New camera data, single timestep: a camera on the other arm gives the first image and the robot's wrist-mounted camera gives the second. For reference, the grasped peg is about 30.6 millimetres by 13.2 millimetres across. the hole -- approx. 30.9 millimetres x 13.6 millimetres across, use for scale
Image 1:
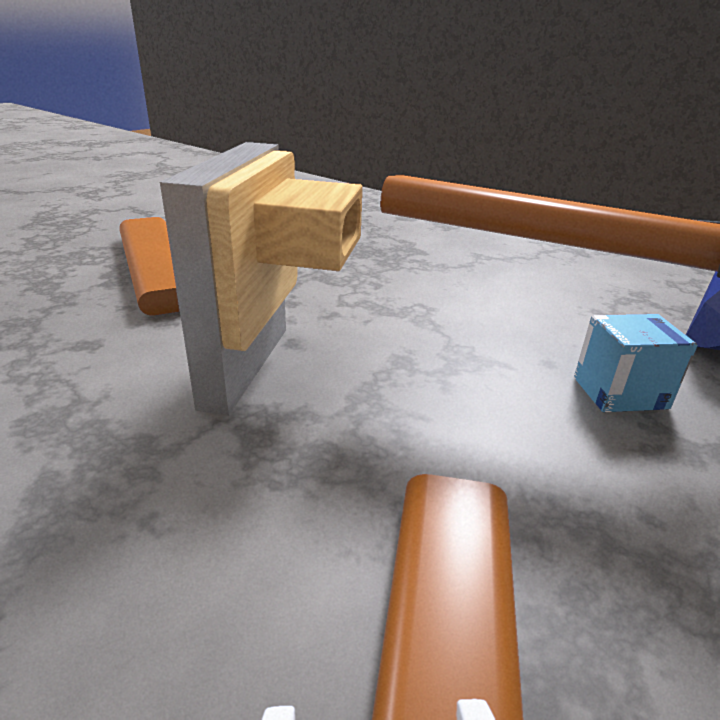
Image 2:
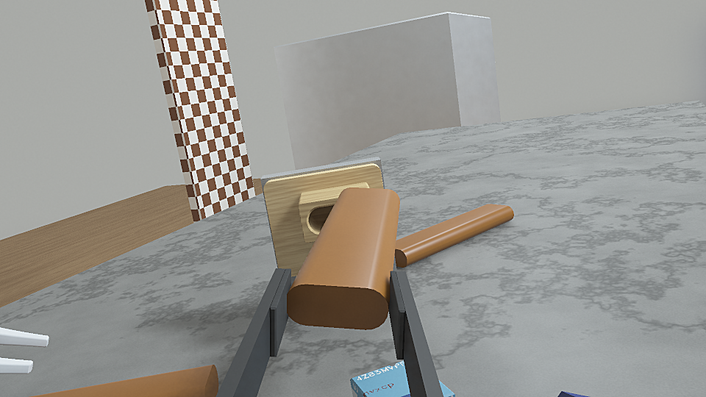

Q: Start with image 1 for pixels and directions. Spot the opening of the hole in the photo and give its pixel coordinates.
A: (351, 226)
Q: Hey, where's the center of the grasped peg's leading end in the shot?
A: (392, 193)
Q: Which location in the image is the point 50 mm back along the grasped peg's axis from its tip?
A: (525, 215)
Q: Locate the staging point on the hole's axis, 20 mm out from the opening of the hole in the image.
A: (405, 231)
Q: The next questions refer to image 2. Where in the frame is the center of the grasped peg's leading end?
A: (369, 201)
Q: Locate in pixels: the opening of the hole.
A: (338, 217)
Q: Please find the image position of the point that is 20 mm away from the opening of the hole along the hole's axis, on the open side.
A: (339, 227)
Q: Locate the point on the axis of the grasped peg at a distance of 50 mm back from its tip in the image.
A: (359, 231)
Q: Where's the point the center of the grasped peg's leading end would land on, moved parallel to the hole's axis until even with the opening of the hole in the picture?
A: (367, 196)
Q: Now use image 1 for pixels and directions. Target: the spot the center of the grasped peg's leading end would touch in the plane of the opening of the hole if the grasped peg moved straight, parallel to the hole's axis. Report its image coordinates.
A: (361, 191)
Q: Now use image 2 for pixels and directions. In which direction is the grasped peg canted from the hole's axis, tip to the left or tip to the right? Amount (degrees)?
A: Right, 9°
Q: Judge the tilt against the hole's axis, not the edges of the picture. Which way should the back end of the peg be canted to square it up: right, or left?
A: It should be canted right.
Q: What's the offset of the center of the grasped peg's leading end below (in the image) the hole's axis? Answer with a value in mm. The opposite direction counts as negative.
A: -11.2
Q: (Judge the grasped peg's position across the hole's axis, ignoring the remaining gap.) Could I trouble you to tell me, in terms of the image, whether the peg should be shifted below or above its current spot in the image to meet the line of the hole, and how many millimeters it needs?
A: Below, 11.2 mm
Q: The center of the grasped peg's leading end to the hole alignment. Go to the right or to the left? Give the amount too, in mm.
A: Left, 15.0 mm
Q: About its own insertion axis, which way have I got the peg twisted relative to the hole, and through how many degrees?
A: Clockwise, through 10 degrees.
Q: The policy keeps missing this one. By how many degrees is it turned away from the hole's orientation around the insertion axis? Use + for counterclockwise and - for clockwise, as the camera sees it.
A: -10°
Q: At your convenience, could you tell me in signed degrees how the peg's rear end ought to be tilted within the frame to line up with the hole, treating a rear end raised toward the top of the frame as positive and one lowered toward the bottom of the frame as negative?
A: +3°
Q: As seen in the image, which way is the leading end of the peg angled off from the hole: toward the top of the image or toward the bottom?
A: top
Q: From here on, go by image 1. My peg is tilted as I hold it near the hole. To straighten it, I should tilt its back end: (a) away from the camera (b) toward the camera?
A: a
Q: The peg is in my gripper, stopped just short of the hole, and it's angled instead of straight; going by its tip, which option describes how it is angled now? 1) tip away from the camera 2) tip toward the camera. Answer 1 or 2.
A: 1
